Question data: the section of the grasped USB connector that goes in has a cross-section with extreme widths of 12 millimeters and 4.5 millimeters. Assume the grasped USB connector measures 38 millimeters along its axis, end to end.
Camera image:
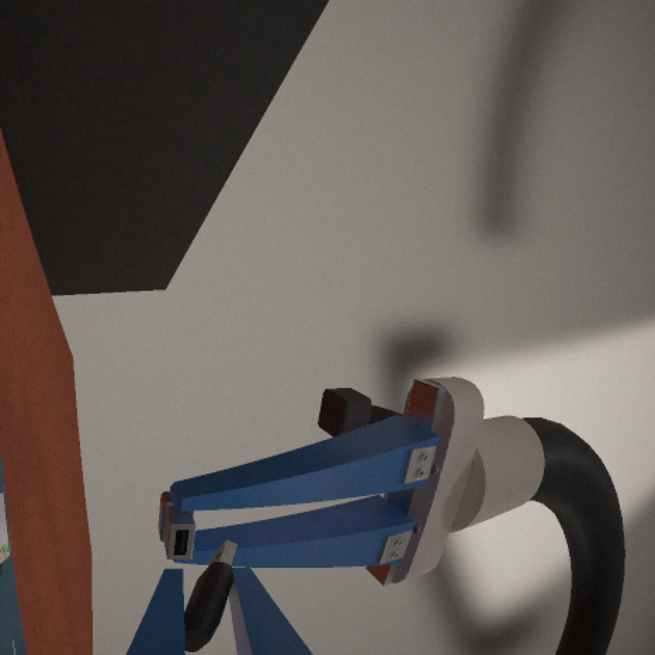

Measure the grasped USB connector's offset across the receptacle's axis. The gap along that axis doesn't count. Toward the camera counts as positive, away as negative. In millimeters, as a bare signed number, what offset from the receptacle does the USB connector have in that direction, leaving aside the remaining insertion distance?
4.8

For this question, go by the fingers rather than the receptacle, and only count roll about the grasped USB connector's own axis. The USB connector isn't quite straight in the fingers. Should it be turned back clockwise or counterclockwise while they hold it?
It should be turned back counterclockwise, 21 degrees.

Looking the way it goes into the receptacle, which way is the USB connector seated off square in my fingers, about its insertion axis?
Clockwise

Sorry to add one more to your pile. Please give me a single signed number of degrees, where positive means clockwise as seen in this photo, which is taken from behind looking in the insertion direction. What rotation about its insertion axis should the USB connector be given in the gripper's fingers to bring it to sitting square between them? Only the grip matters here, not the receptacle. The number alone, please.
-21

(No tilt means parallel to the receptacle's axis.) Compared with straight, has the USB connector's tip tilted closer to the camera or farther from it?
Closer to the camera.

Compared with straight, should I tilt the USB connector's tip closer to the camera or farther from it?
Farther from the camera.

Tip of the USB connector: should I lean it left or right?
Left.

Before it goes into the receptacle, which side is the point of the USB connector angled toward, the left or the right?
It's angled toward the right.

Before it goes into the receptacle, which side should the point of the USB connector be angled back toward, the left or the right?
It should be angled back toward the left.

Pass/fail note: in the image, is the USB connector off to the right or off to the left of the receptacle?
Off to the right

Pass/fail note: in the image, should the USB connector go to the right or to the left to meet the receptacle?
To the left

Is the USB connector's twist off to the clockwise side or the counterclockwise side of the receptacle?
clockwise

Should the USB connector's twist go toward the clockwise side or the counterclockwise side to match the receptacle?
counterclockwise

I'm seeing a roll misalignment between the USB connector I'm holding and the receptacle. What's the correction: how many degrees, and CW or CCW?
18° CCW
